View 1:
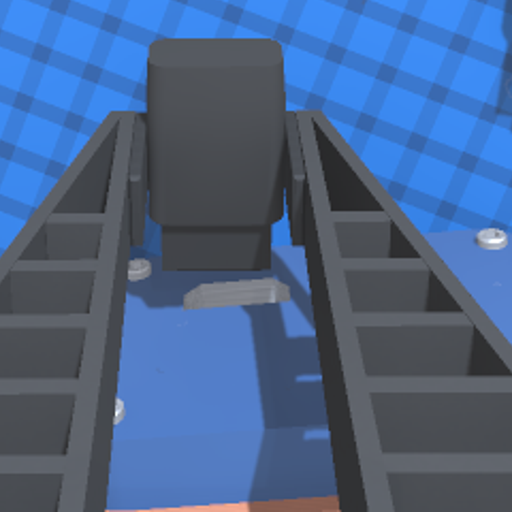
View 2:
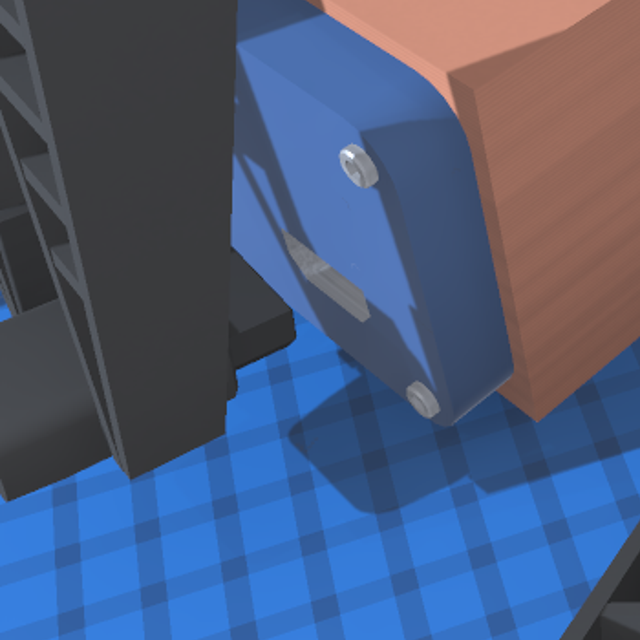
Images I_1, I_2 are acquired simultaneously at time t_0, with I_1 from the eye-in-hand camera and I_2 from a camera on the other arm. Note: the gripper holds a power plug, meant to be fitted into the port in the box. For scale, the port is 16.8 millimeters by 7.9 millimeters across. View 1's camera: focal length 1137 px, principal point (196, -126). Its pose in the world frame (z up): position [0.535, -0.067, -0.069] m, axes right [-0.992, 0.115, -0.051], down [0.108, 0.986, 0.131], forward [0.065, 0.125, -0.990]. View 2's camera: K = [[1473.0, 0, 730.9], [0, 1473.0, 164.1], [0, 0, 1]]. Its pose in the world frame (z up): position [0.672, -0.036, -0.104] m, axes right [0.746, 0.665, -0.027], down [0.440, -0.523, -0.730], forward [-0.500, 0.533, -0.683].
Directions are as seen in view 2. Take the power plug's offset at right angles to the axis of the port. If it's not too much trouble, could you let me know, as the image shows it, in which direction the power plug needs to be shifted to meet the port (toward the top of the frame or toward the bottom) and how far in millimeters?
Toward the bottom of the frame, 2.7 mm

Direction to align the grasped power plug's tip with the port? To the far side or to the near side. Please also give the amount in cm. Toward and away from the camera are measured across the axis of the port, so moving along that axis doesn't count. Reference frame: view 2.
0.59 cm to the far side

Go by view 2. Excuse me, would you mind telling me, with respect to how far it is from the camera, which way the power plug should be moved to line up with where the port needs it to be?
Farther from the camera
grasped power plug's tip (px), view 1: (216, 256)
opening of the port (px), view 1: (236, 293)
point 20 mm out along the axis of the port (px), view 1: (222, 173)
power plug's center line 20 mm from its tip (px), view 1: (215, 139)
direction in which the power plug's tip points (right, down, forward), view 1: [0.01, 0.96, 0.28]
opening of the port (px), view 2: (327, 279)
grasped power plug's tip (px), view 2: (263, 296)
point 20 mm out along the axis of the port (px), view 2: (191, 374)
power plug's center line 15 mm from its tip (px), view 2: (141, 350)
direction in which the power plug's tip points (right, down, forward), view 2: [0.74, -0.36, 0.57]
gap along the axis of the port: 0.94 cm
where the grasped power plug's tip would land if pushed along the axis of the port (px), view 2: (326, 253)
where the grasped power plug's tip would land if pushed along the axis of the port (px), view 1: (223, 314)

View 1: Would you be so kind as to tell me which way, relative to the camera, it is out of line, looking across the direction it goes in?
Toward the camera
